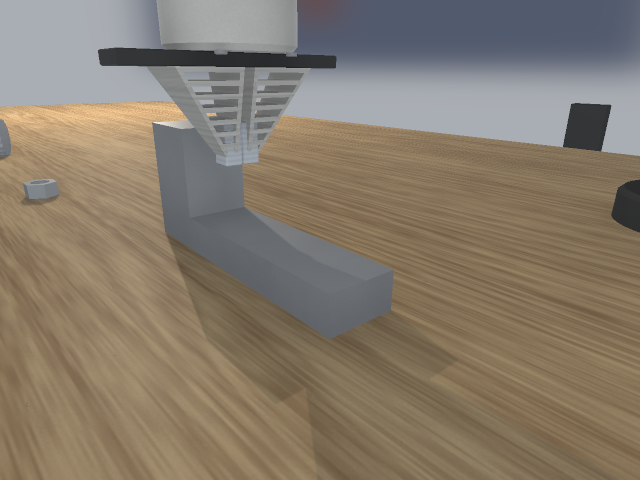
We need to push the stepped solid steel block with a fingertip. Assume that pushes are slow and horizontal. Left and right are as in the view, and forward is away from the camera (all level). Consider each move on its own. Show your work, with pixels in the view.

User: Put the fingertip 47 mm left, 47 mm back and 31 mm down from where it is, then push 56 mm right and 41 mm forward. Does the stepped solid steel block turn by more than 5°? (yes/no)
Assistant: Center of mass: (231, 212)
Path: (105, 259) to (256, 228)
Looking along the push, its line passes 12 mm right of the center of mass.
Pushing on the right turns it counterclockwise.
Answer: yes

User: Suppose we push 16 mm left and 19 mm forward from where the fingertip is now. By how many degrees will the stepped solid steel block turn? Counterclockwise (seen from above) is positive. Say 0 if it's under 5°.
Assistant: Center of mass: (231, 212)
Path: (237, 162) to (213, 155)
Looking along the push, its line passes 4 mm right of the center of mass.
That leaves almost no lever to turn it.
Answer: 0

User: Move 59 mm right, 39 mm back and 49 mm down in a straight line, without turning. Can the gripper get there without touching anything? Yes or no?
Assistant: Path of the gripper's tip: (237, 162) to (363, 291)
Height above the table: 45 mm to -4 mm
After 50 mm, a finger hits the stepped solid steel block at (287, 236).
Answer: No
